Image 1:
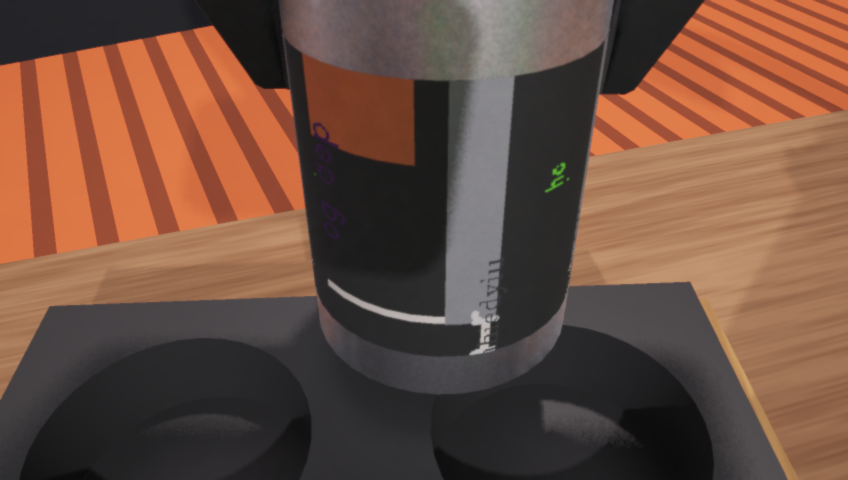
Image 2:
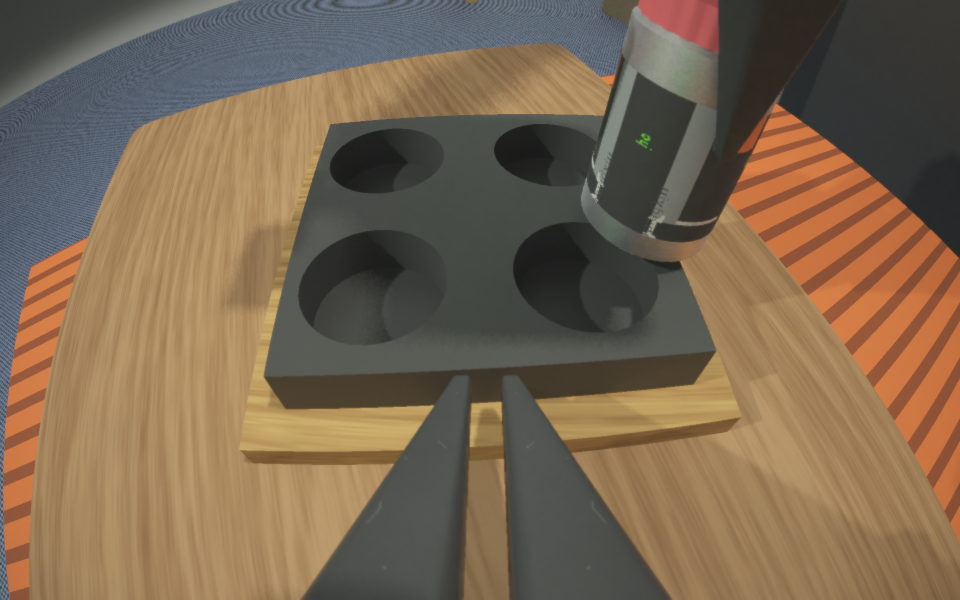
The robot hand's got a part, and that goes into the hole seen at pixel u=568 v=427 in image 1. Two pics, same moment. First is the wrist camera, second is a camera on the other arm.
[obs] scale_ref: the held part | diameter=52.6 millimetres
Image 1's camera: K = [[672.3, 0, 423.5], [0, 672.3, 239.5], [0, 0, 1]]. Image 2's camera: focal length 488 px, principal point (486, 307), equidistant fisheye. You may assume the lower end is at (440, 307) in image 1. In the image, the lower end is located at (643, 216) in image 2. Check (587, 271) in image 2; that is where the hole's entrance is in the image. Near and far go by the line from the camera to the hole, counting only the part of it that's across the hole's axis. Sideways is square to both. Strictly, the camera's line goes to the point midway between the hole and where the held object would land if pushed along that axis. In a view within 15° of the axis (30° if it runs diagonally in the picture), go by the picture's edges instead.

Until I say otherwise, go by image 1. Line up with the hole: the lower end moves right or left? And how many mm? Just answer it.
Right, 28.4 mm
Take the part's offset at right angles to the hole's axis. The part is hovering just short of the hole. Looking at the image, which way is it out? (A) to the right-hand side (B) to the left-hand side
B
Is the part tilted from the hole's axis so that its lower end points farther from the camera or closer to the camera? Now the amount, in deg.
Closer, 5°
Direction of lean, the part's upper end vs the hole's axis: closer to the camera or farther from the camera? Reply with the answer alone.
Farther
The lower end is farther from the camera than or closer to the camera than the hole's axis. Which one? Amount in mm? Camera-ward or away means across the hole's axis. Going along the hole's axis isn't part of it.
Farther, 22.3 mm
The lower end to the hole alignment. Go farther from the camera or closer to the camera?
Closer
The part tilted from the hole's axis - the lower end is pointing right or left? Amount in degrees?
0°
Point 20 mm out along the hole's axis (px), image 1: (583, 361)
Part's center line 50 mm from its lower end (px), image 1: (443, 93)
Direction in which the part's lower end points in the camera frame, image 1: [0.00, 0.81, 0.59]
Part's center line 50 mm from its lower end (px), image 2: (686, 108)
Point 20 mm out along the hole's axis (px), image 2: (597, 230)
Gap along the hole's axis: 5.8 mm
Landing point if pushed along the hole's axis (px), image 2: (640, 227)
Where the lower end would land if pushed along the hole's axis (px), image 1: (440, 325)
